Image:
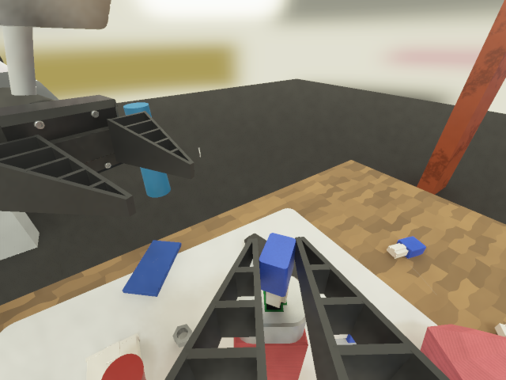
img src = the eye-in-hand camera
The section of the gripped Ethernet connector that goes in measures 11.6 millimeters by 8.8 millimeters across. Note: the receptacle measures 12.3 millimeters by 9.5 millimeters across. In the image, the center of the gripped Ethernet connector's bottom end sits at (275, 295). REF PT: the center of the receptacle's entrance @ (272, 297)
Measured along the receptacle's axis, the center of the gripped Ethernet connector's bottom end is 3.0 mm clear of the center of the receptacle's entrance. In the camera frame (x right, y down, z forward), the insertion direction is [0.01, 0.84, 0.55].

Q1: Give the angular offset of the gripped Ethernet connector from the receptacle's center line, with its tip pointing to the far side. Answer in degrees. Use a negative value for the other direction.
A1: 1
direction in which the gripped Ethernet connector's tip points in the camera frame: [0.05, 0.82, 0.56]
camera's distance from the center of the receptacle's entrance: 13.2 cm
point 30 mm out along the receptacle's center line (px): (276, 259)

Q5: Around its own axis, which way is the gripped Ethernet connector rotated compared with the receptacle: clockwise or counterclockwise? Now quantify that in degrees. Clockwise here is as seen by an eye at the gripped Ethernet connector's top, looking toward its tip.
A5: clockwise, 22°

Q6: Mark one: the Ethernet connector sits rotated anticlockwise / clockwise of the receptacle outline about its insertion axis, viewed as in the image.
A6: clockwise
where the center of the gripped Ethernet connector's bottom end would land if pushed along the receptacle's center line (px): (275, 298)
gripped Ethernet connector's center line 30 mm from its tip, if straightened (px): (279, 255)
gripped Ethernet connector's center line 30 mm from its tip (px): (277, 256)

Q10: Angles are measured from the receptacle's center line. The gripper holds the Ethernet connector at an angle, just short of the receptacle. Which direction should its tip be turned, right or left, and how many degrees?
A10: Left, 2 degrees
